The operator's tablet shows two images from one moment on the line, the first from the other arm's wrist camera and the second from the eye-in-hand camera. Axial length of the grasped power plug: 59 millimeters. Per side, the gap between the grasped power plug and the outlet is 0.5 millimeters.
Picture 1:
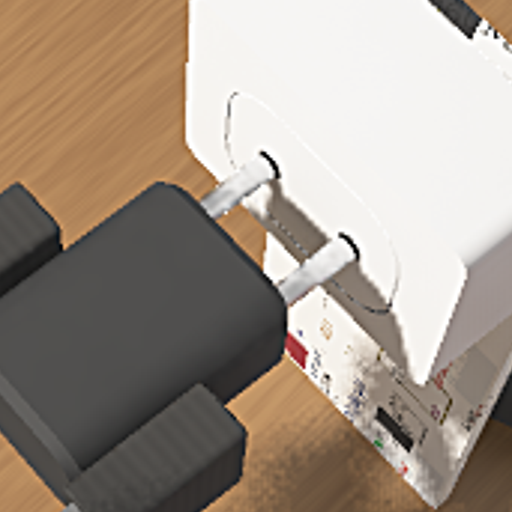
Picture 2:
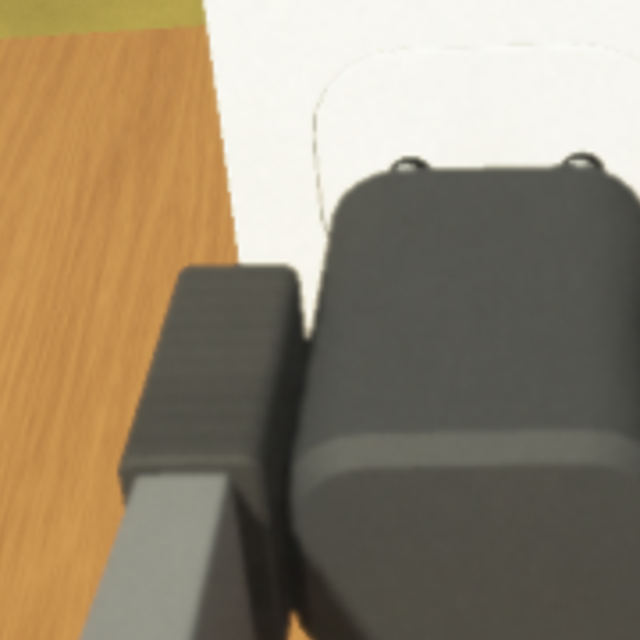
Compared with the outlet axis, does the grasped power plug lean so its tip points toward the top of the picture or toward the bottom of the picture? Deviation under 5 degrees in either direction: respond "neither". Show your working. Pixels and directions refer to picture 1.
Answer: Tip at (307, 204)
50 mm back along its center line: (62, 392)
If it were straight, that would be at (62, 392)
The difference has a component of 0.1 px toward the bottom of the picture
At about 6.51 px/mm, that's 0.1 / 6.51 = 0.0 mm
Its rear end leans asin(0.0 / 50) = 0° that way
Answer: neither
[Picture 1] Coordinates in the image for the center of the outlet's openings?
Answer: (309, 205)
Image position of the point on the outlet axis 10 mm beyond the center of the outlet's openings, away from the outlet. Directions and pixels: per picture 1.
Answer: (261, 241)
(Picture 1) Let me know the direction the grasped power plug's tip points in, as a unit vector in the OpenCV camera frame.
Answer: [0.78, -0.60, 0.20]
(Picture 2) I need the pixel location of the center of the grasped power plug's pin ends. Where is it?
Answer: (494, 176)
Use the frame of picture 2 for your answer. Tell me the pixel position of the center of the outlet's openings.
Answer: (496, 174)
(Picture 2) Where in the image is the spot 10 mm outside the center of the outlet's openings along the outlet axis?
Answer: (494, 224)
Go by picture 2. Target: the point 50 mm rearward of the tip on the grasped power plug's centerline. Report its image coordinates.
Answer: (483, 489)
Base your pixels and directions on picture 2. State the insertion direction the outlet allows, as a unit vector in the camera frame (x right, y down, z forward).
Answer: [0.02, -0.48, 0.88]
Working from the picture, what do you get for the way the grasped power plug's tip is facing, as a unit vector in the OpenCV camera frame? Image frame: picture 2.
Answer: [0.02, -0.48, 0.88]
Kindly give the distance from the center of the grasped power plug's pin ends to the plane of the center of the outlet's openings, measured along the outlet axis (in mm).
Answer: 0.2 mm
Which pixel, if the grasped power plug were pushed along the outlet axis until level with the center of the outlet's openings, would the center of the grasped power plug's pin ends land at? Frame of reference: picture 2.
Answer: (494, 175)
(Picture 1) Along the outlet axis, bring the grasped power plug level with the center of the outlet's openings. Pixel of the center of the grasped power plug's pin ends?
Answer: (308, 204)
